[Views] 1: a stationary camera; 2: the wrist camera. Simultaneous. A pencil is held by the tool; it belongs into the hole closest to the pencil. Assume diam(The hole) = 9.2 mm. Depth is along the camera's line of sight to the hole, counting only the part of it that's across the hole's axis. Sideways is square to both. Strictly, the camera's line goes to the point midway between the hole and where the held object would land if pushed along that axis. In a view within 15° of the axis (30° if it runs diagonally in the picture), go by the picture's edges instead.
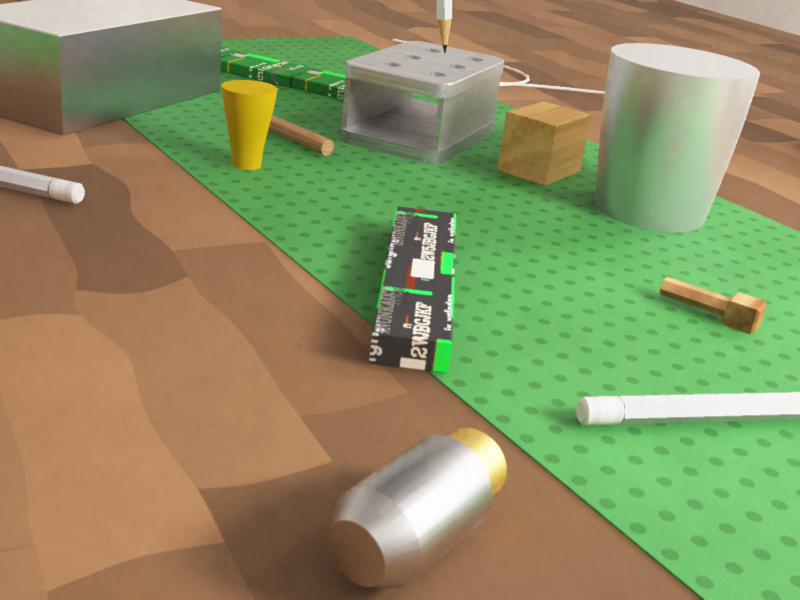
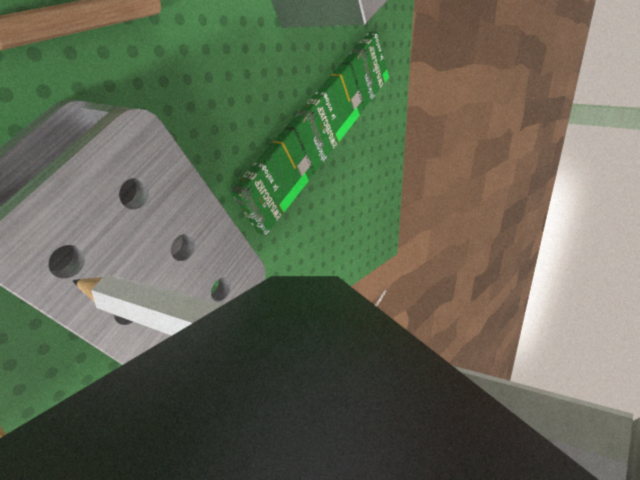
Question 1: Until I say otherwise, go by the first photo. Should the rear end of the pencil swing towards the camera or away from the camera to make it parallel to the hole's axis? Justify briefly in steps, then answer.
If it were straight, the pencil would be seen about 79° from end-on
It's seen about 75° from end-on
Its rear end leans 79 - 75 = 4° towards the camera, so its leading end points away from the camera
Answer: Away
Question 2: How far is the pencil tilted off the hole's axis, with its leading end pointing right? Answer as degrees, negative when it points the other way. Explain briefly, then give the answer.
Leading end at (444, 52)
20 mm back along its center line: (444, 11)
If it were straight, that would be at (450, 11)
The difference has a component of 6.0 px left
At about 2.06 px/mm, that's 6.0 / 2.06 = 2.9 mm
Its rear end leans asin(2.9 / 20) = 8° that way, so its leading end points right
Answer: 8
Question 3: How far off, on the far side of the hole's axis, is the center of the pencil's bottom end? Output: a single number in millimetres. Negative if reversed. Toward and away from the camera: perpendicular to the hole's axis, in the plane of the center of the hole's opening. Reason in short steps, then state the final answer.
The first photo: leading end at (444, 52), hole at (437, 74)
The second photo: leading end at (74, 281), hole at (67, 261)
Let g be the gap along the axis, d the offset away from the first photo's camera, and s the offset to the right in the first photo
s ≈ 2.4 mm
In the first photo it looks 10.8 mm out along the axis: 0.98 g + 0.22 d = 10.8
In the second photo it looks 4.0 mm out along the axis: 0.49 g + 0.84 d + 0.23 s = 4.0
Solving: g = 11.6 mm, d = -2.7 mm
Answer: -2.7
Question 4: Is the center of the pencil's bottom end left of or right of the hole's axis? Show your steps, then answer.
Leading end at (444, 52), hole at (437, 74)
Gap along the axis ≈ 11.6 mm
Pushed straight in, it lands at (442, 76)
Its miss has a component of 4.8 px right
Scale that way ≈ 2.0 px/mm
Offset = 4.8 / 2.0 = 2.4 mm
Answer: Right
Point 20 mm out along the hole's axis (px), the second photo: (105, 284)
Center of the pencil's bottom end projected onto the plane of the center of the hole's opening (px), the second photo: (53, 267)
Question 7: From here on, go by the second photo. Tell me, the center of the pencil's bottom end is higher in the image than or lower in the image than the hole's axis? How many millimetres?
Lower, 3.1 mm
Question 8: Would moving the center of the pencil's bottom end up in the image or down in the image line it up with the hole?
Up
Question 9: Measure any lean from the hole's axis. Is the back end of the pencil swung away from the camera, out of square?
No
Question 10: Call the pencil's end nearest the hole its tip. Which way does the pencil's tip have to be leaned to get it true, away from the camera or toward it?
Toward
